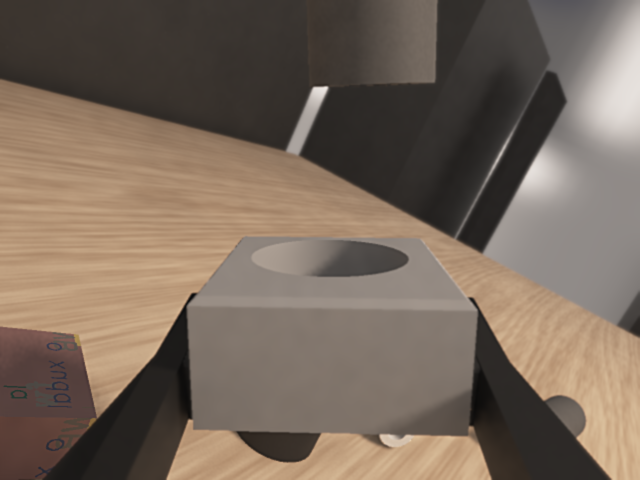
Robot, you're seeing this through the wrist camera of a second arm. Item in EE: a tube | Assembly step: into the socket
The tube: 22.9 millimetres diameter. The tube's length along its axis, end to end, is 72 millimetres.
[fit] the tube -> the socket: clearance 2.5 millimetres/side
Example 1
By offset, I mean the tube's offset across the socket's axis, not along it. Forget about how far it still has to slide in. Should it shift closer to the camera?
Yes

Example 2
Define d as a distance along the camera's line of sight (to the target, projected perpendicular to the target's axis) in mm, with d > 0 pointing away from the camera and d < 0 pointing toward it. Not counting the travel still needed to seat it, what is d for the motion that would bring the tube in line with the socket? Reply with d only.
-10.7

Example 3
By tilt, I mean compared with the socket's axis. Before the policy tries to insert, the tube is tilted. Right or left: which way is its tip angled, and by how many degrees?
Right, 2 degrees

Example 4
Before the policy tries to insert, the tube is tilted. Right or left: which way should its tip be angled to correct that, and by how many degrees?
Left, 2 degrees

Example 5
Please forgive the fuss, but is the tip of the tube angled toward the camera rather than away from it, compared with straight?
No

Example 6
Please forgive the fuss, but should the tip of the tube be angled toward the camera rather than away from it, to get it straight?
Yes

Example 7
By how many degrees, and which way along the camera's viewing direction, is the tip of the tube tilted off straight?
3° away from the camera

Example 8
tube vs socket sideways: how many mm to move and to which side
6.9 mm, left
